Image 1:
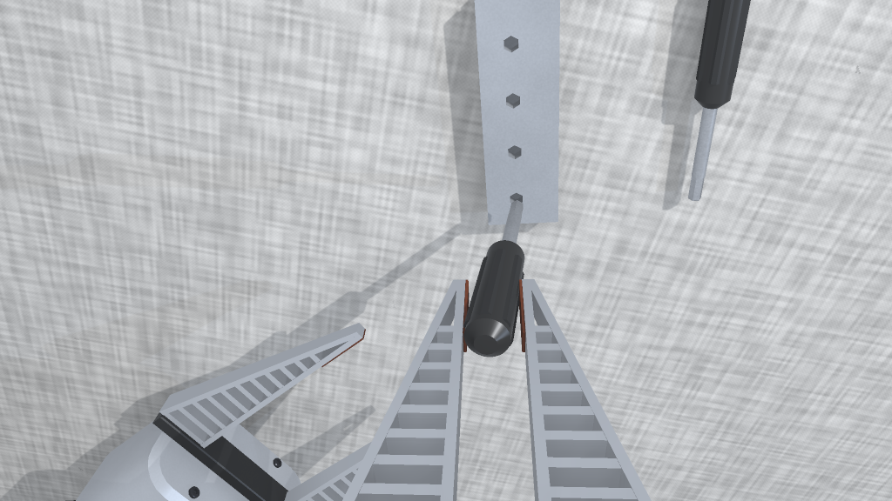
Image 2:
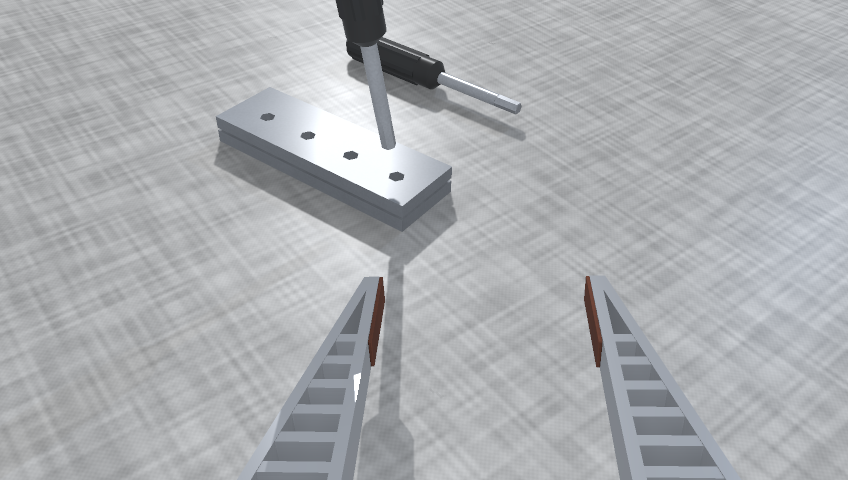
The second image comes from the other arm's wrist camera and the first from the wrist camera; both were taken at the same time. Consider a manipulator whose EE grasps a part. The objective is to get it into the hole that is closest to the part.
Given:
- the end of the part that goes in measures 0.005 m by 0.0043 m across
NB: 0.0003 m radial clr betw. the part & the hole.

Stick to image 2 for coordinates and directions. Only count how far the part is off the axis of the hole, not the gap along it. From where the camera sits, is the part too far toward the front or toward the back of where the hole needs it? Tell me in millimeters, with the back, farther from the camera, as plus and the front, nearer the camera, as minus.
+2.0 mm
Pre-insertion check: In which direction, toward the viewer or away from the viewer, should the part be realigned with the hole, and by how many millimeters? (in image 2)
Toward the viewer, 2.0 mm
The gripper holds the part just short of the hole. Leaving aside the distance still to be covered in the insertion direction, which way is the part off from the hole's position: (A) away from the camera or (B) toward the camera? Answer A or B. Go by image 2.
A
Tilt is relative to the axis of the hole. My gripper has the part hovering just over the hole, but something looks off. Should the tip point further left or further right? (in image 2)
Further left.
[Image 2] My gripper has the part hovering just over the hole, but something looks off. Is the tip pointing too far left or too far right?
Too far right.
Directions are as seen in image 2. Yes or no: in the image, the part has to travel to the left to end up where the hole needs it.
No
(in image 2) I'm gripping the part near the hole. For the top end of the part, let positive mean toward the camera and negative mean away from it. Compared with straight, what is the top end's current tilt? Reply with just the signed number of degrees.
2
